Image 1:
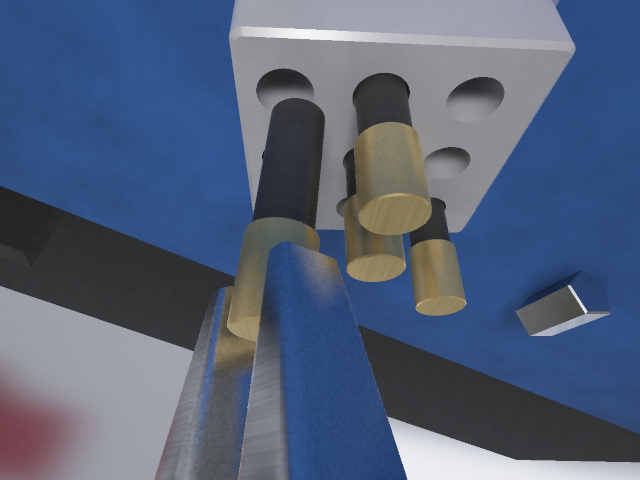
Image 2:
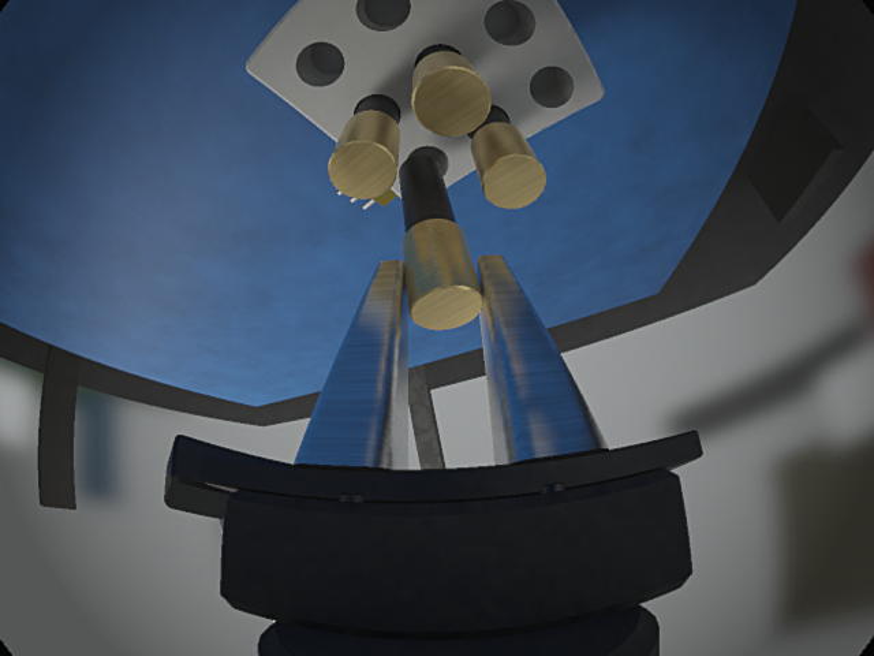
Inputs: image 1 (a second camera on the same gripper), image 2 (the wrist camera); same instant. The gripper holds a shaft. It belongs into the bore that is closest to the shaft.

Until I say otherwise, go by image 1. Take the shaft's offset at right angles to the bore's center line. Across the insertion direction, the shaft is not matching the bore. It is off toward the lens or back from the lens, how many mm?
Toward the lens, 0.9 mm.
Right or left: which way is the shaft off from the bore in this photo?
It's off to the right.
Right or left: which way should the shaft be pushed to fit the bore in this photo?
It should be pushed to the left.
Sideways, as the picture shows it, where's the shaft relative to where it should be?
Too far right
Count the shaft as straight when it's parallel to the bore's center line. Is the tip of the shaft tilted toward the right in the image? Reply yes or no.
yes
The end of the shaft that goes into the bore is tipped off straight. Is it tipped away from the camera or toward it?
toward
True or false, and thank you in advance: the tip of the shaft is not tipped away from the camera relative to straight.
True
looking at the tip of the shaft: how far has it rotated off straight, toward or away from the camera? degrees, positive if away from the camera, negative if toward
-2.8°
